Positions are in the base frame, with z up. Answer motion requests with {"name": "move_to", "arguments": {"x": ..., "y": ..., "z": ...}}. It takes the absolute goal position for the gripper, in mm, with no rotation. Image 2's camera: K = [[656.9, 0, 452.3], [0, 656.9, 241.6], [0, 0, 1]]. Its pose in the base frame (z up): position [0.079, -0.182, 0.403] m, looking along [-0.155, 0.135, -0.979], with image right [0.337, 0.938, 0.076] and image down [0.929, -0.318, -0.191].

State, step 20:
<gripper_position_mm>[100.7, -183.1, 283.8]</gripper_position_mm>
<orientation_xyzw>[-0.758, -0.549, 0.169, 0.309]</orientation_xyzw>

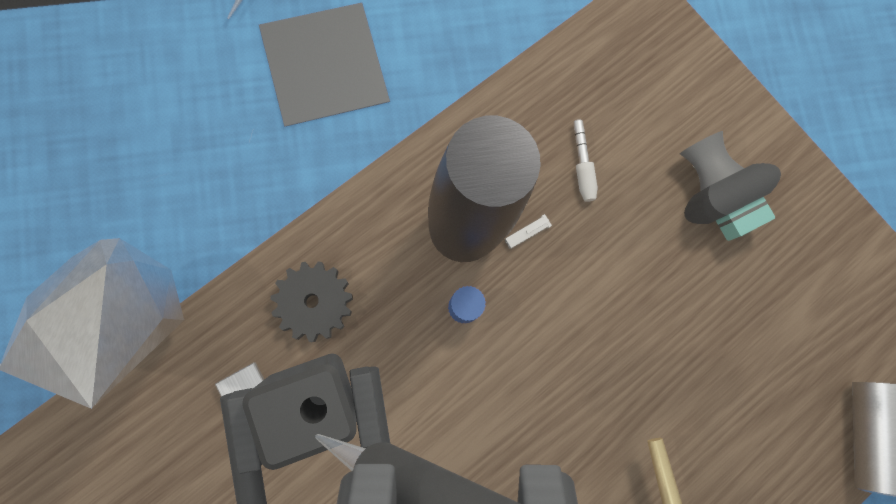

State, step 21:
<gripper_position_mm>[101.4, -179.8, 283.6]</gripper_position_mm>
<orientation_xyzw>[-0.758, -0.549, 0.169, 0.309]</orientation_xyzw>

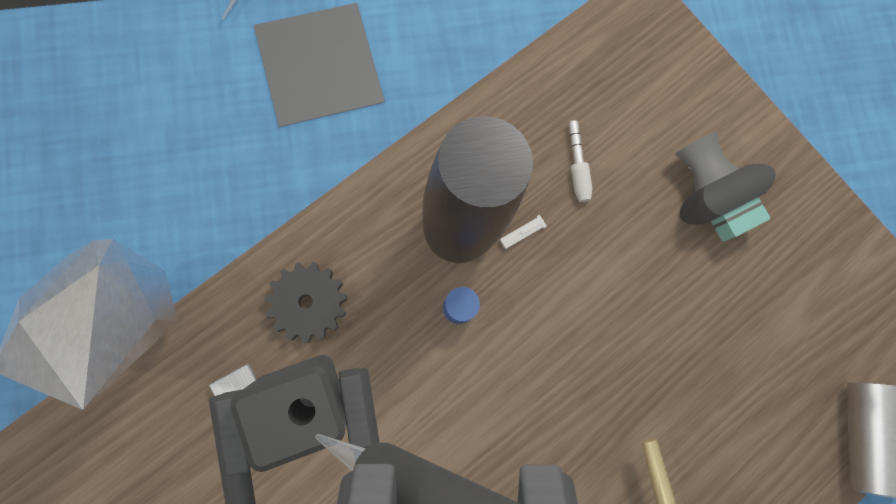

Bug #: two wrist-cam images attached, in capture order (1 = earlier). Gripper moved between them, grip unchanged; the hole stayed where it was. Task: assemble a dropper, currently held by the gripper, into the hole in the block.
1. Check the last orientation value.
[-0.758, -0.549, 0.169, 0.309]
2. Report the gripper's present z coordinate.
283.6 mm
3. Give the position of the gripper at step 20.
[100.7, -183.1, 283.8]
